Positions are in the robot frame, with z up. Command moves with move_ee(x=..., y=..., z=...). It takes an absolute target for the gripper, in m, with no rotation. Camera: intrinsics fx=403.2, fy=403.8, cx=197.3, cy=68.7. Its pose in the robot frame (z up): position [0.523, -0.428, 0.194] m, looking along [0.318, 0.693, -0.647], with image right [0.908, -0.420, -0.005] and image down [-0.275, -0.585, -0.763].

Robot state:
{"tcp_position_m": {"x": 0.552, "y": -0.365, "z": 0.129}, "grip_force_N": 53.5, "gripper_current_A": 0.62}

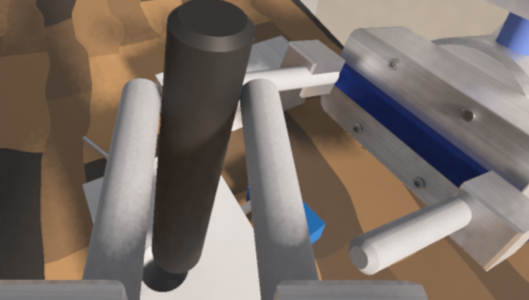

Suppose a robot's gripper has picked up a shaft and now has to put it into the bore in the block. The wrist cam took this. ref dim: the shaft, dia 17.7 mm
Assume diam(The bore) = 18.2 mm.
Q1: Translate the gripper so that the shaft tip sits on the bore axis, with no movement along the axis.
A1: move_ee(x=0.547, y=-0.364, z=0.129)
